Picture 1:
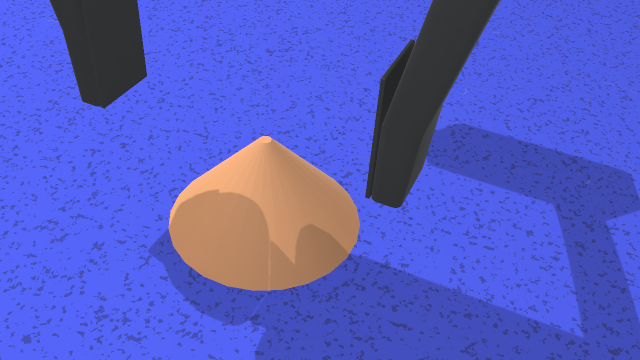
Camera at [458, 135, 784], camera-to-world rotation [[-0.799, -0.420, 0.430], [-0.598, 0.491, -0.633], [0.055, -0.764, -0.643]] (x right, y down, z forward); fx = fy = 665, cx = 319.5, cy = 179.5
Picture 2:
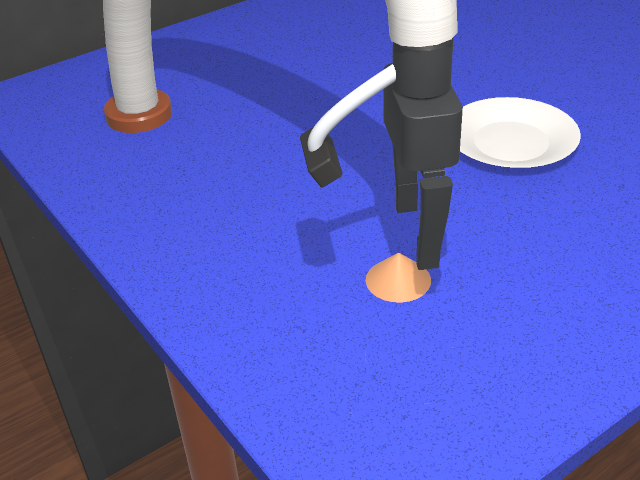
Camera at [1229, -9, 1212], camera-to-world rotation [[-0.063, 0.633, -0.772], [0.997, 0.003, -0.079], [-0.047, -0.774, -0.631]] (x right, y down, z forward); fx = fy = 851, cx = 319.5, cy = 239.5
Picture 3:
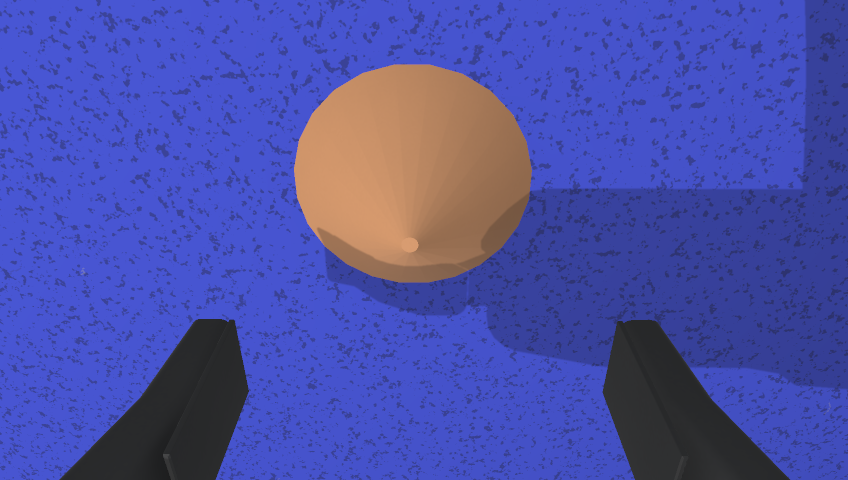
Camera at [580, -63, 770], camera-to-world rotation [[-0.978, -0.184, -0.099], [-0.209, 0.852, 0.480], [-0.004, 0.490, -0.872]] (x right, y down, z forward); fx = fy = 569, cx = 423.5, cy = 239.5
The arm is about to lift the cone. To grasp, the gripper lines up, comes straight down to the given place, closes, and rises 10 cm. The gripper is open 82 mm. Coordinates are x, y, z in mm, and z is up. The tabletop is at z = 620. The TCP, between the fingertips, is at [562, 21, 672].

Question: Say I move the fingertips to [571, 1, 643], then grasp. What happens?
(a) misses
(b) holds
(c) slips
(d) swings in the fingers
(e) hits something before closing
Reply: c

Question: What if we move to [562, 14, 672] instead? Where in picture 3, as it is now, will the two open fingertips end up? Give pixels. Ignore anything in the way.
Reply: [244, 334] and [620, 335]

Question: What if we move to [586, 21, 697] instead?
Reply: [71, 427] and [524, 429]
